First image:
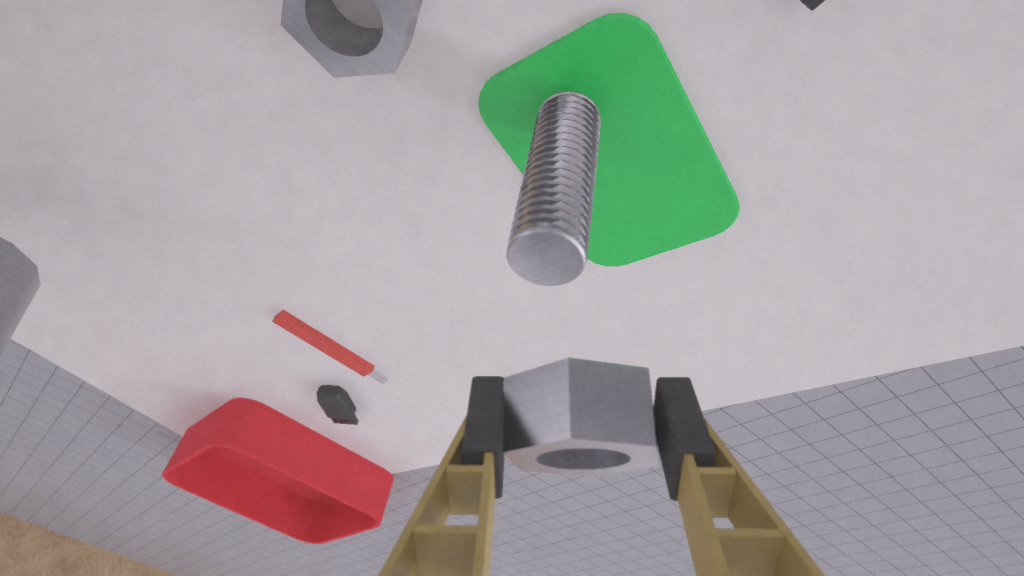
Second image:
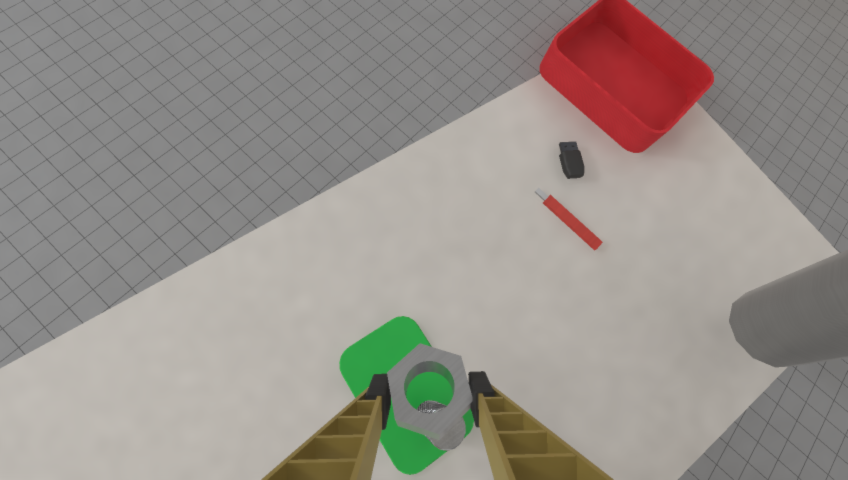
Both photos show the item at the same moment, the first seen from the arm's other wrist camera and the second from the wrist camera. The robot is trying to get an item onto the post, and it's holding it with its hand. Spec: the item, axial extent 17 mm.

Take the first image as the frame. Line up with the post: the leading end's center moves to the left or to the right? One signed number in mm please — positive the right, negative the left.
-11.8
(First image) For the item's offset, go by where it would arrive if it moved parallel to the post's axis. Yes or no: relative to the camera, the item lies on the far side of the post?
Yes
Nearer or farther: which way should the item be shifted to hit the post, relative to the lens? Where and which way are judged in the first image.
Nearer
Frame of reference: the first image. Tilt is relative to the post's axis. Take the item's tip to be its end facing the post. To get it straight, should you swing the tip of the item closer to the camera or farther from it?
farther
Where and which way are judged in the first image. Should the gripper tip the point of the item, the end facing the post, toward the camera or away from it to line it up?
Away from it
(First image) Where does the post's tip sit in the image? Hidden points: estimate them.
[545, 260]
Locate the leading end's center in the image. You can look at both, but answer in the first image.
[580, 385]
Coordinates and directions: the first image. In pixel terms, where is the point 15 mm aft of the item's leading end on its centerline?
[582, 450]
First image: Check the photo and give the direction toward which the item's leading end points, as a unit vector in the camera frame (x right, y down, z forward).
[0.02, -0.88, 0.47]
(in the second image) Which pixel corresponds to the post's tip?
[446, 428]
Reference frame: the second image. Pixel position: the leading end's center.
[429, 395]
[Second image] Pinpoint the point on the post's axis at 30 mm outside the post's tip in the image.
[458, 437]
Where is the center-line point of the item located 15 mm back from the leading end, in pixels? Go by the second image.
[429, 387]
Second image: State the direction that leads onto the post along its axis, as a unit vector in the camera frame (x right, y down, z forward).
[-0.12, 0.31, 0.94]
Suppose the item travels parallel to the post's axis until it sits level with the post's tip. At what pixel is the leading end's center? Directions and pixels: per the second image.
[423, 393]
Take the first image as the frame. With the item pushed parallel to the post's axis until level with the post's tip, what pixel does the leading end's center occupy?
[587, 309]
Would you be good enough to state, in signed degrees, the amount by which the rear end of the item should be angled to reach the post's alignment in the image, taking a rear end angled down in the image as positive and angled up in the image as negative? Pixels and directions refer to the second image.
+15°
